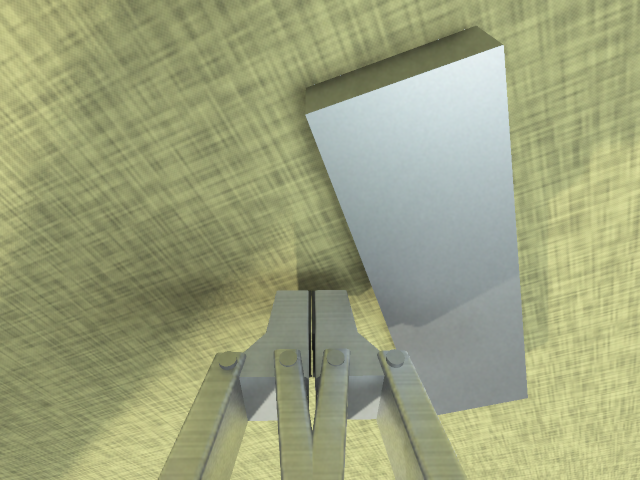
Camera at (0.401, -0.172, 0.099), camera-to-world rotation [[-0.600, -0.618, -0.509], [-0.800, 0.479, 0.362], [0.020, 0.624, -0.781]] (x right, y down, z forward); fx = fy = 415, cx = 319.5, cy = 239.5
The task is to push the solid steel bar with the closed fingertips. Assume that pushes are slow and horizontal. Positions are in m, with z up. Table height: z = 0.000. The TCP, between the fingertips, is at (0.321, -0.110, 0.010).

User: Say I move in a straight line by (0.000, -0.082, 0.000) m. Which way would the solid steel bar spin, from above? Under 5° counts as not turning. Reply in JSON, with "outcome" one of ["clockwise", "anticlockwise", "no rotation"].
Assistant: {"outcome": "clockwise"}

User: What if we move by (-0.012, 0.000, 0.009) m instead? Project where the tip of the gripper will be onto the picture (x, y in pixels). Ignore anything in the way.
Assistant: (334, 354)

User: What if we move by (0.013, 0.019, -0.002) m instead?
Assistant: (240, 313)

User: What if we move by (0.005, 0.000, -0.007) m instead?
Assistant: (302, 290)

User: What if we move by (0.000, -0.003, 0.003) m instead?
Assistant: (320, 317)

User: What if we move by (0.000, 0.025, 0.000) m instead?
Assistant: (253, 344)
